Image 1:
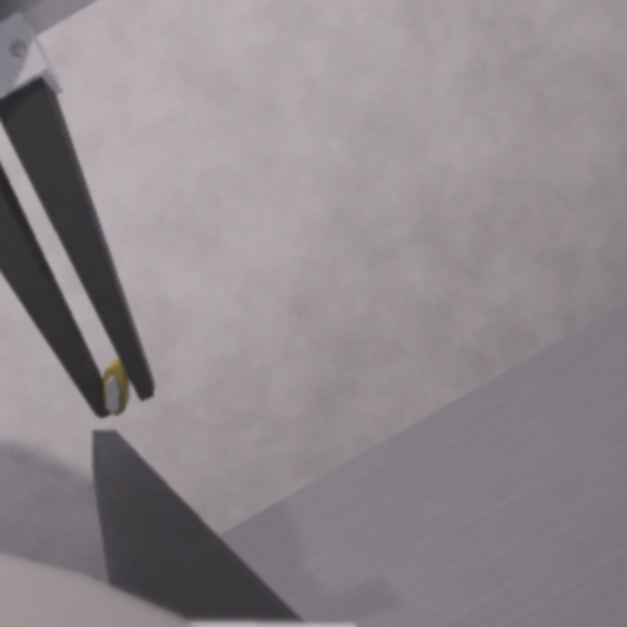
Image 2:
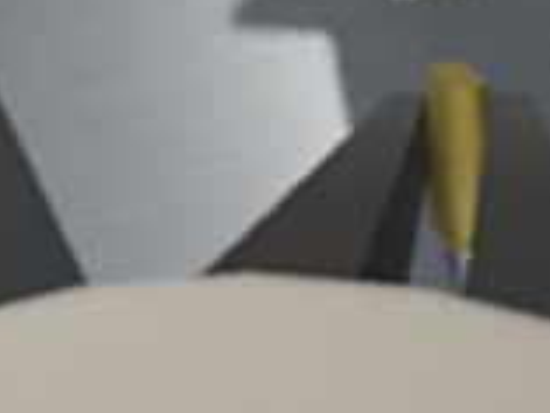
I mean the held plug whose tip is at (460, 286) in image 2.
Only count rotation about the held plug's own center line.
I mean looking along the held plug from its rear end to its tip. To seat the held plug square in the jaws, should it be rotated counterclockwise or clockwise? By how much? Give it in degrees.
clockwise, 22 degrees

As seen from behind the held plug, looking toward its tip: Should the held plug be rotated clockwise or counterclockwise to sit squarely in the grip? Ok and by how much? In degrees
clockwise, 22 degrees

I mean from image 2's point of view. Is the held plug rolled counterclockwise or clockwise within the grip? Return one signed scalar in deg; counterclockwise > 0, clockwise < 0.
+22

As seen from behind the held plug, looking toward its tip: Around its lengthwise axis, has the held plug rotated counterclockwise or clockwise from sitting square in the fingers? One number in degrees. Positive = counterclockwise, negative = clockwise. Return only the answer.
+22
